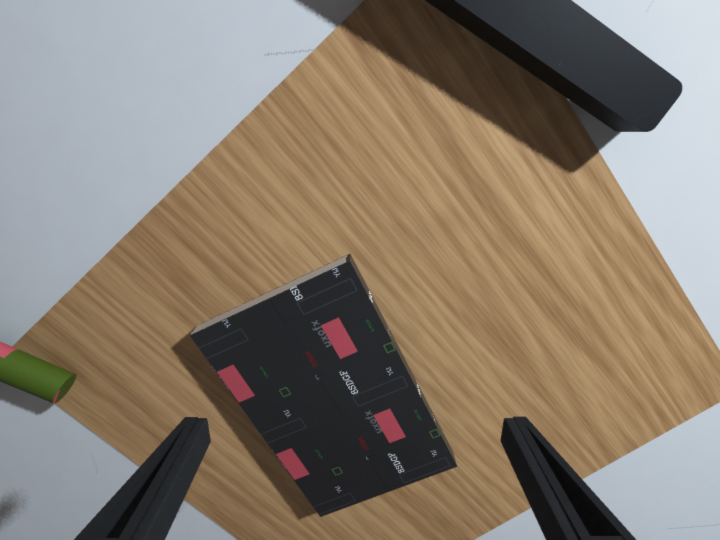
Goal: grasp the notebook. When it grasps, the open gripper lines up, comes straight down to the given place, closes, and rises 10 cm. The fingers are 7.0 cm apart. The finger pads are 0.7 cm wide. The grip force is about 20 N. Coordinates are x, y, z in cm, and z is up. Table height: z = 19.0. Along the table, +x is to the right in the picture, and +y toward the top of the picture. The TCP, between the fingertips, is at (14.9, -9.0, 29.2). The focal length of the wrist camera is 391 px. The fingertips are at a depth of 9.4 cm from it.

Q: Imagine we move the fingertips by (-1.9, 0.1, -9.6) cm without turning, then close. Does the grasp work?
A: No

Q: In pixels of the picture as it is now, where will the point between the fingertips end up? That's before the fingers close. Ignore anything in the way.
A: (315, 279)
